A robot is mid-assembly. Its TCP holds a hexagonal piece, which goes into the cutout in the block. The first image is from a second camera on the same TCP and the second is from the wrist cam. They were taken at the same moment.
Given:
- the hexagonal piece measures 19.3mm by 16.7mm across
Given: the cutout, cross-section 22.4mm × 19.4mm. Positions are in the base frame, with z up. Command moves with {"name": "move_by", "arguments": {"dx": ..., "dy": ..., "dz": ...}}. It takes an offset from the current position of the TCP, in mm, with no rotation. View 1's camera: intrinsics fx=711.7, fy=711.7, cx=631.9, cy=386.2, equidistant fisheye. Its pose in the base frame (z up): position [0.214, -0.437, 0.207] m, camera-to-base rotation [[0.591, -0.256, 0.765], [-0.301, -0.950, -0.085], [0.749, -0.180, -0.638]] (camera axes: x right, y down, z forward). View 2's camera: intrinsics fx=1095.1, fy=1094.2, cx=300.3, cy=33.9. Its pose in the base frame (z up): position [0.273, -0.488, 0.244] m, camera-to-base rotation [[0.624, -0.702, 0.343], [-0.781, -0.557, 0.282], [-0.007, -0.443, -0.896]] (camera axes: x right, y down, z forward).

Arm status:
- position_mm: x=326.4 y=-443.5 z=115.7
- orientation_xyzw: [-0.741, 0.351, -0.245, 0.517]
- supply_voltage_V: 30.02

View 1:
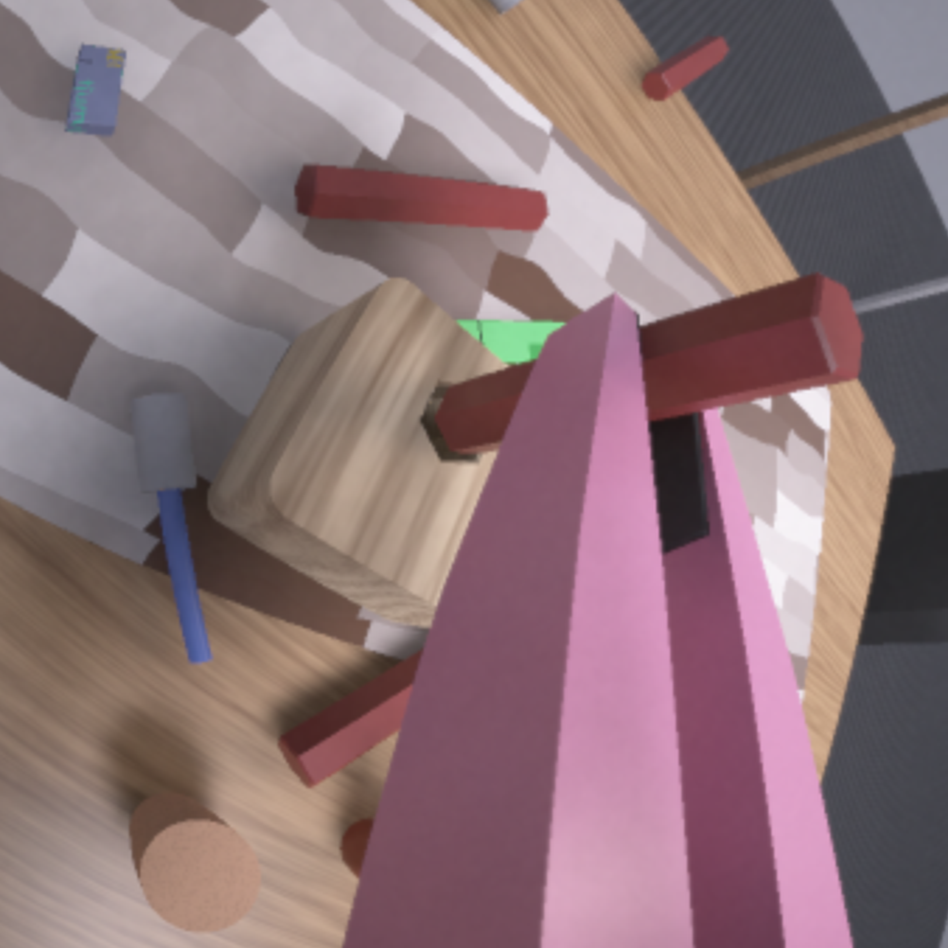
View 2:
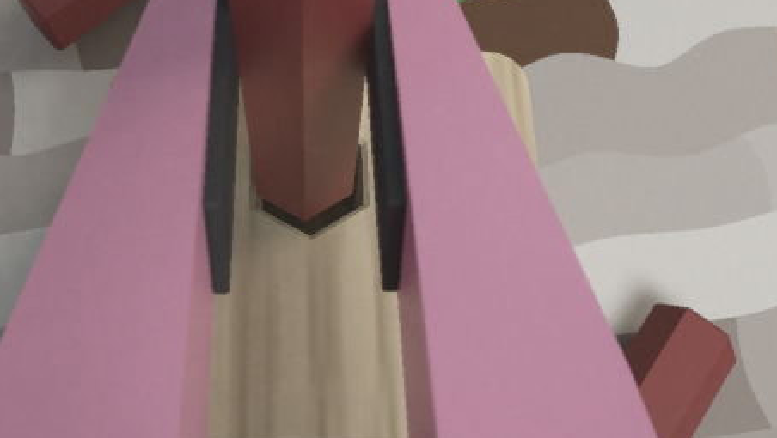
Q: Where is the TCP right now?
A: x=326.4 y=-443.5 z=115.7
